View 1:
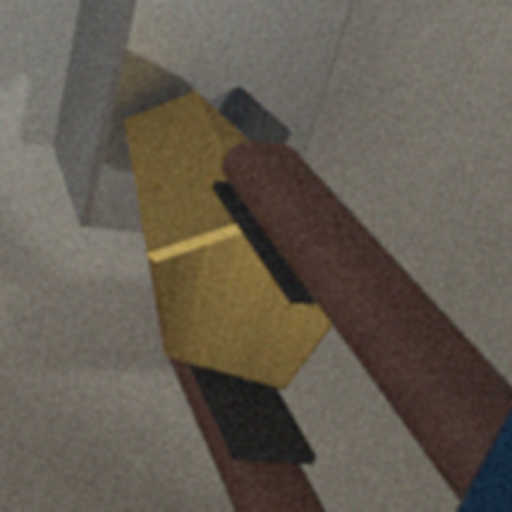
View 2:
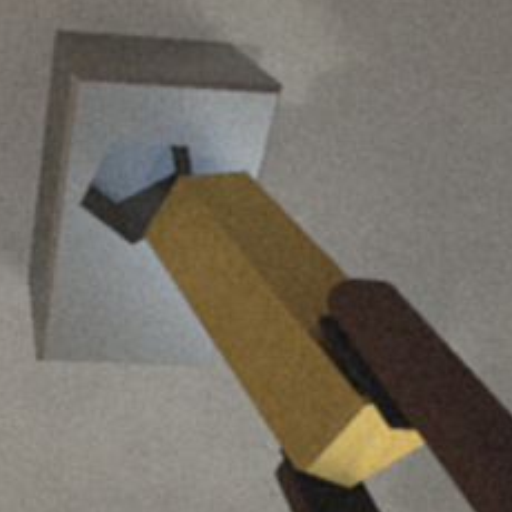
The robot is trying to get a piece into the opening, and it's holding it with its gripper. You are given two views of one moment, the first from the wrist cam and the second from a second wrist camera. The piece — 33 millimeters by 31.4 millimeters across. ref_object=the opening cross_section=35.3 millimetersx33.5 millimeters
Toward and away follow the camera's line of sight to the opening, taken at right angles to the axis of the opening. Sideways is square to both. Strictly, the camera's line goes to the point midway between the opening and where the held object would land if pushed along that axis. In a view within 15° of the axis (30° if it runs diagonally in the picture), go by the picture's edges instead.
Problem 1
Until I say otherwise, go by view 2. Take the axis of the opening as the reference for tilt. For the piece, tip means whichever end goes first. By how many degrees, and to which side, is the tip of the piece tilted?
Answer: 7.2° to the left

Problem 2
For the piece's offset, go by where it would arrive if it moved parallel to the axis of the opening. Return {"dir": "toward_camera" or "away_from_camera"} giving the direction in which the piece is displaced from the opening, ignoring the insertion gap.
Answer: {"dir": "away_from_camera"}

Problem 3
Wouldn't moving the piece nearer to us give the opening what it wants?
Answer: Yes

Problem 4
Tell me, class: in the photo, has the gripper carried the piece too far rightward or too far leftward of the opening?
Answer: It has carried it too far rightward.

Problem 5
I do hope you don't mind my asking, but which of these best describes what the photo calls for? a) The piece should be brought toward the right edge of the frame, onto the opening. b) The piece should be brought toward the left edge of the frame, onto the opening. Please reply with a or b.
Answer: b

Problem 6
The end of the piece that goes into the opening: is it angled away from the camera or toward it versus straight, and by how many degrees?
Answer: Toward the camera, 14.6°
